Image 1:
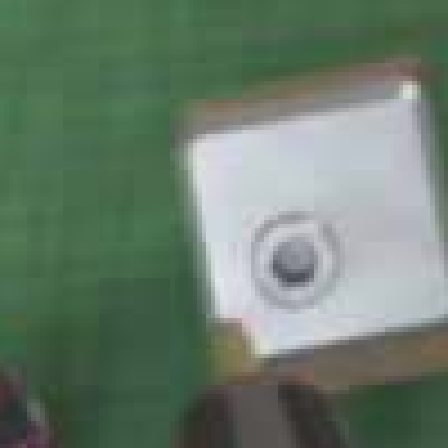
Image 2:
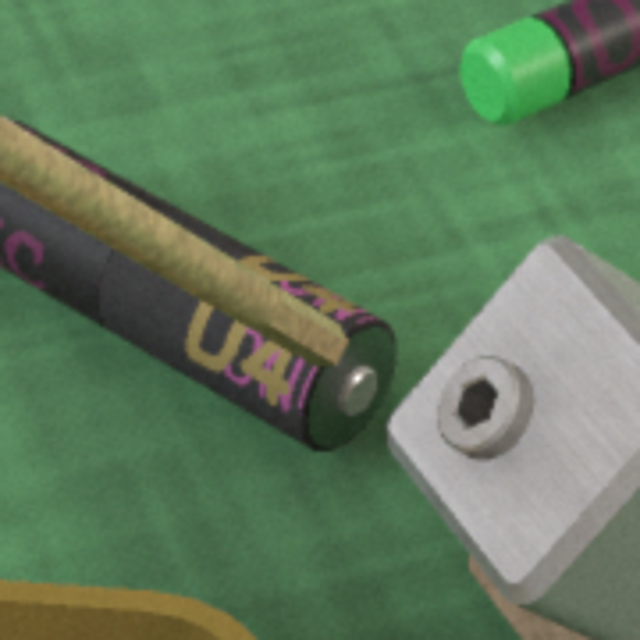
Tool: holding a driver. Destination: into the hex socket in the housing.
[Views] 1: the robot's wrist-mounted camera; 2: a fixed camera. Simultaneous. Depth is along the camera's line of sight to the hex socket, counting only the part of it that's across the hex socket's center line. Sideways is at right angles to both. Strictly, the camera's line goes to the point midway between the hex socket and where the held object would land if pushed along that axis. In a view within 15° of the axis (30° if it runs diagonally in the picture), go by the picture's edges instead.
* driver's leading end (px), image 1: (227, 338)
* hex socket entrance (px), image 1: (294, 263)
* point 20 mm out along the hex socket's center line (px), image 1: (288, 298)
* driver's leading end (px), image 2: (329, 347)
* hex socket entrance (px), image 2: (474, 402)
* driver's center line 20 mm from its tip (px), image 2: (187, 261)
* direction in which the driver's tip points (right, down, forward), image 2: [0.53, 0.27, 0.80]
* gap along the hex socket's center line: 10.7 mm
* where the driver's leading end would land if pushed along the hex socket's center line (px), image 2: (408, 389)
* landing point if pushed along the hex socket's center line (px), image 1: (233, 316)
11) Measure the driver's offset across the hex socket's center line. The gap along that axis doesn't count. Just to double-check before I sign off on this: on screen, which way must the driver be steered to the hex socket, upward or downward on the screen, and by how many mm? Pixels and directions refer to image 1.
Upward, 5.0 mm
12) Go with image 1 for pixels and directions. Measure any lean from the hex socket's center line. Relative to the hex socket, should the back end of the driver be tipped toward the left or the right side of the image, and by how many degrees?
Toward the left side, 4 degrees
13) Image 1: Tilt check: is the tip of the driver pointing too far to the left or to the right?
left
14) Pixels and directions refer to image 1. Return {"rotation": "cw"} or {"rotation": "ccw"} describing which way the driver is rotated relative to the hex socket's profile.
{"rotation": "cw"}
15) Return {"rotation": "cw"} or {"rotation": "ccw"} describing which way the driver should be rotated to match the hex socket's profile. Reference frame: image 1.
{"rotation": "ccw"}
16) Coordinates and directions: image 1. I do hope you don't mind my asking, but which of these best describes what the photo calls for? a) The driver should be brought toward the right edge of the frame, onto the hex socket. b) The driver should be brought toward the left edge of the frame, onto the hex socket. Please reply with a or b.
a
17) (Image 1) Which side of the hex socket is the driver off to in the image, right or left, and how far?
Left, 5.8 mm
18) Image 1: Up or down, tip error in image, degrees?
Down 5°
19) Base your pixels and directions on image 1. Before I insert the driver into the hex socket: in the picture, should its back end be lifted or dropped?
Dropped
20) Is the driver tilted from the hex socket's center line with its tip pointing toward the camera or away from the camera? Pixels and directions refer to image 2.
away
